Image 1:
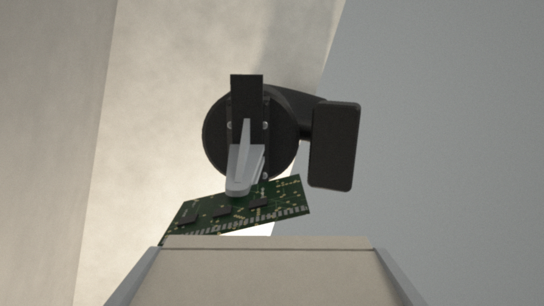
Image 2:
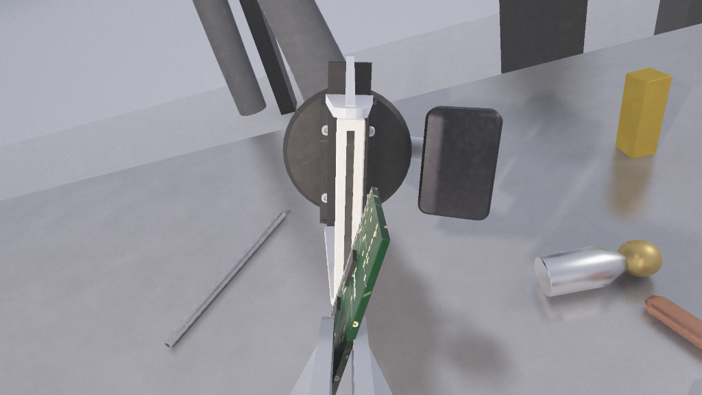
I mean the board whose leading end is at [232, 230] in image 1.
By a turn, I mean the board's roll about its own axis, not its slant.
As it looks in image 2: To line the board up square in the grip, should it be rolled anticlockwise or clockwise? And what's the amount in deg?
anticlockwise, 15°
